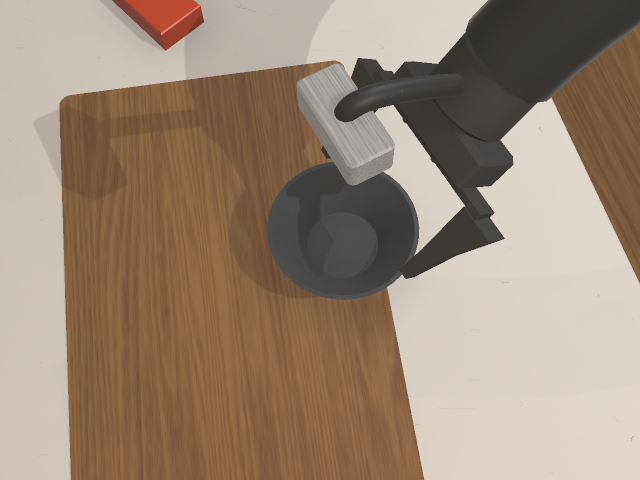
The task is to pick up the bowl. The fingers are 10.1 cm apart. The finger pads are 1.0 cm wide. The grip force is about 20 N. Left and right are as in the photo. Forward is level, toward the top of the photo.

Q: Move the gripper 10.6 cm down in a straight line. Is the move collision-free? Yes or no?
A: No
